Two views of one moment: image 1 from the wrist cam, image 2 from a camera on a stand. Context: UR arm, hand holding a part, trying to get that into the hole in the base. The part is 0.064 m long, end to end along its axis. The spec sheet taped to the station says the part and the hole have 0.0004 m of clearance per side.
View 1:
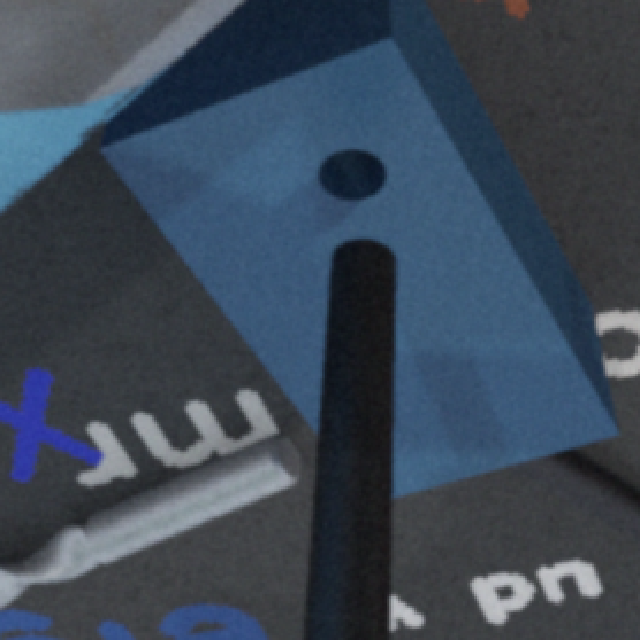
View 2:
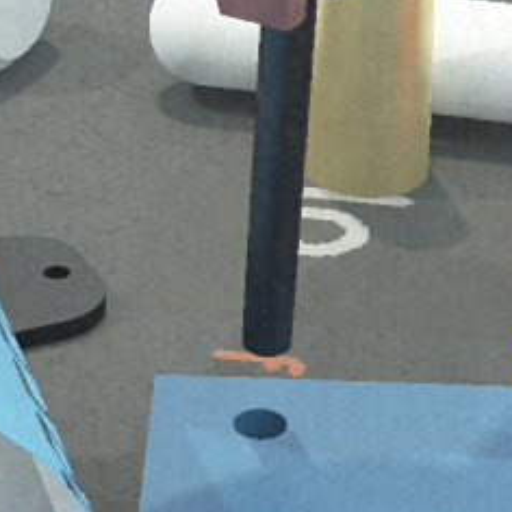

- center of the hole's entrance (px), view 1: [352, 175]
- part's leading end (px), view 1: [363, 258]
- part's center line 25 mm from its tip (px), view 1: [351, 539]
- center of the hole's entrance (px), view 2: [260, 424]
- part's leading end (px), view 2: [266, 344]
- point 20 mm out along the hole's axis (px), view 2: [264, 273]
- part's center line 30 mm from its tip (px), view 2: [282, 109]
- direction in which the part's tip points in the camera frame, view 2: [-0.08, 0.79, 0.61]
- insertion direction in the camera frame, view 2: [-0.05, 0.83, 0.56]
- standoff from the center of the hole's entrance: 10 mm
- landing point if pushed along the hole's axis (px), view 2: [264, 420]
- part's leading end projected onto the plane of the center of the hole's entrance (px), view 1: [362, 175]
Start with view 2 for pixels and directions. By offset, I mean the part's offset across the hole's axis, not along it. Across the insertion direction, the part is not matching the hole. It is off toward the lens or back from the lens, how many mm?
Back from the lens, 1 mm.
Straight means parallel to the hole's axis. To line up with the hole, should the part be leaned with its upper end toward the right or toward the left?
Its upper end should be leaned toward the left.
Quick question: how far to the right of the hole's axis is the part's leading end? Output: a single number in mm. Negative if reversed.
0
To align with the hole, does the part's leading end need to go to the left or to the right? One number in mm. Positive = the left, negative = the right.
0
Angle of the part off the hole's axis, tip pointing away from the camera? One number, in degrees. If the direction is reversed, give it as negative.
4
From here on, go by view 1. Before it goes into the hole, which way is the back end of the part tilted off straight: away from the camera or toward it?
The back end is tilted 3° away from the camera.
